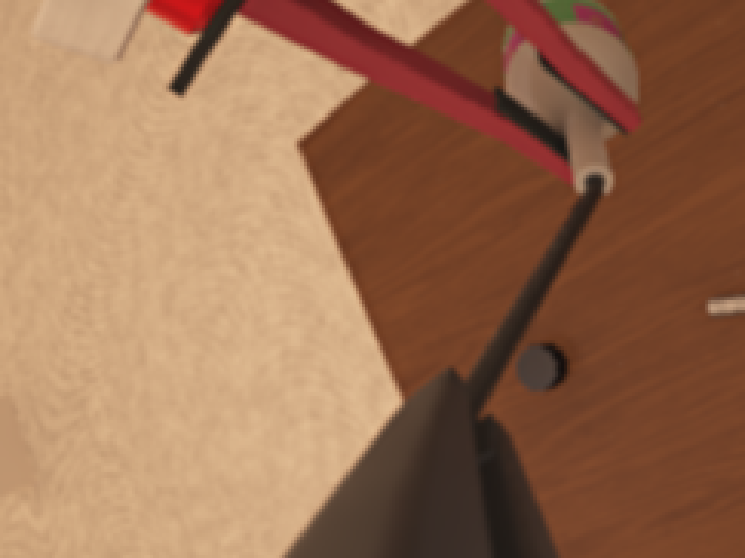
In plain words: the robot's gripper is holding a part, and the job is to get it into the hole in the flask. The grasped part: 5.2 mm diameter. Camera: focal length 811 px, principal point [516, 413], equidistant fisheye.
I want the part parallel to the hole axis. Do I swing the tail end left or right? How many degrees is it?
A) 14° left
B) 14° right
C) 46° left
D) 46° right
B
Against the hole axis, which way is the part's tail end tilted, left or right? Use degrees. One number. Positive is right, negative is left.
-14
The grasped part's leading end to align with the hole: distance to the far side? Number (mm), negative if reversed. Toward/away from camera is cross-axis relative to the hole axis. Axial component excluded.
-0.3
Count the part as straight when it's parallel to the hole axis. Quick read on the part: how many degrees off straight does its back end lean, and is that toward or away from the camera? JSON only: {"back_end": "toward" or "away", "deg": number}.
{"back_end": "toward", "deg": 17}
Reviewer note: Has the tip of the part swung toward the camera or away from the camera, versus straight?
The tip has swung 17° away from the camera.
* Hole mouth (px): [594, 182]
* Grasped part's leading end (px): [595, 189]
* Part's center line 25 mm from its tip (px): [577, 218]
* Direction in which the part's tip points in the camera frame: [0.27, -0.55, 0.79]
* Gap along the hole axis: 3.0 mm
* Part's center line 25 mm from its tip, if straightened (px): [606, 239]
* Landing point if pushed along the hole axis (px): [594, 183]
